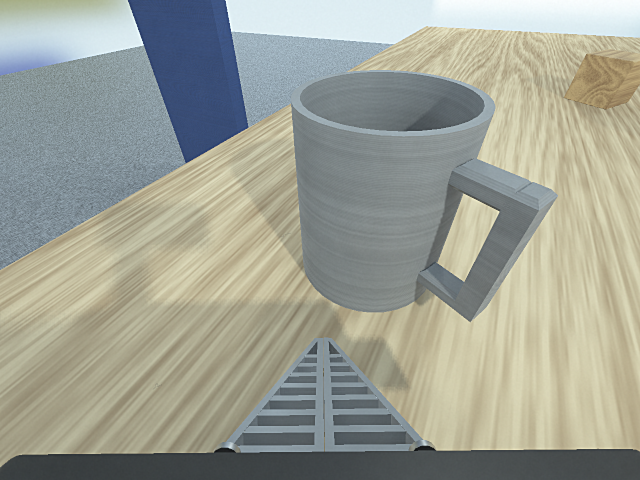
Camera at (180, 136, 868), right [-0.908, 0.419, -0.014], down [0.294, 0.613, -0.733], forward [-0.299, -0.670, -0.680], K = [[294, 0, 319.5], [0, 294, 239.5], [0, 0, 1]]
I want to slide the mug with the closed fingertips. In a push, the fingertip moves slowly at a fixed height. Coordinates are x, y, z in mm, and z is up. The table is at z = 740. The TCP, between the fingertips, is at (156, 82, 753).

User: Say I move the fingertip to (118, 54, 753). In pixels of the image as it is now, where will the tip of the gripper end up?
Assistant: (365, 271)

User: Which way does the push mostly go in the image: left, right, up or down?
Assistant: up

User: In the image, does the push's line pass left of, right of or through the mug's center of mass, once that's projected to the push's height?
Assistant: Through it

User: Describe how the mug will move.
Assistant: It slides along with almost no turn.

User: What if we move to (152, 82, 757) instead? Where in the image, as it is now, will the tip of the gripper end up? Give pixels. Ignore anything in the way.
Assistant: (331, 338)

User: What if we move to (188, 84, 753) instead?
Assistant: (249, 385)

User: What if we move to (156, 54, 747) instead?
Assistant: (298, 303)

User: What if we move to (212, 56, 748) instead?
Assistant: (178, 353)

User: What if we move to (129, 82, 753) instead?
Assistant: (379, 322)
